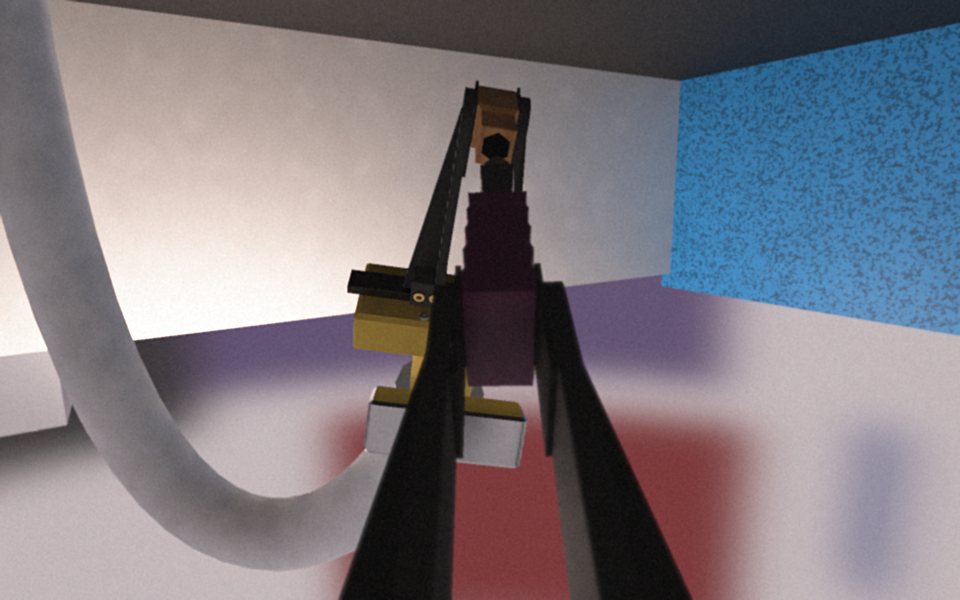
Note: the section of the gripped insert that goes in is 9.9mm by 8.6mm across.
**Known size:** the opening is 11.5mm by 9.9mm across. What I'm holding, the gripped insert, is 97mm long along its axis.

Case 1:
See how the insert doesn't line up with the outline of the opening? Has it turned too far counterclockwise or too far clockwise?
counterclockwise
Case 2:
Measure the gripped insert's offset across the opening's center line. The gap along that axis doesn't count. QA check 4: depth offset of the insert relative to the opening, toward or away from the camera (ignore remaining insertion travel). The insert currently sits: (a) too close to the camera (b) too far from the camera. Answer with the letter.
b
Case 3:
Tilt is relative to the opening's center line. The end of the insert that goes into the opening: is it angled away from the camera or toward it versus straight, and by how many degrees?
Away from the camera, 2°
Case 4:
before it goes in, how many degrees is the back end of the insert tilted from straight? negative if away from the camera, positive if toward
+2°
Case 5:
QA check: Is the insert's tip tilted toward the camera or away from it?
The tip is tilted 2° away from the camera.
